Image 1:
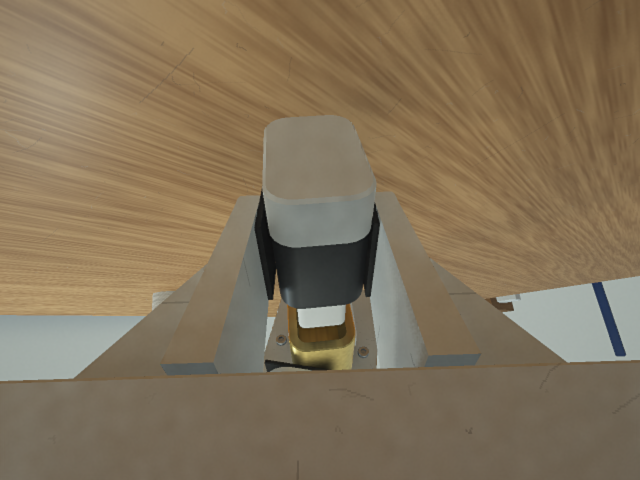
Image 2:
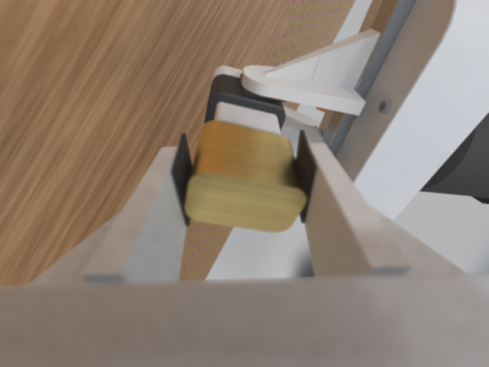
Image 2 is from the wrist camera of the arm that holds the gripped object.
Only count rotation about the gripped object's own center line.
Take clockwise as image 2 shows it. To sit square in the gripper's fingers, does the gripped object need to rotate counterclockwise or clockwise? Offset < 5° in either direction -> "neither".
counterclockwise
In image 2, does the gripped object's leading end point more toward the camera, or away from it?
away
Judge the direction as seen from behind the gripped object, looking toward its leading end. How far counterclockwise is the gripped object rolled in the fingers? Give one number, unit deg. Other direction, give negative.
-16
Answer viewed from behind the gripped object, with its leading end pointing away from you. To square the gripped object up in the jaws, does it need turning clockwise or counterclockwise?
counterclockwise
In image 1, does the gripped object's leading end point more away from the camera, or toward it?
toward
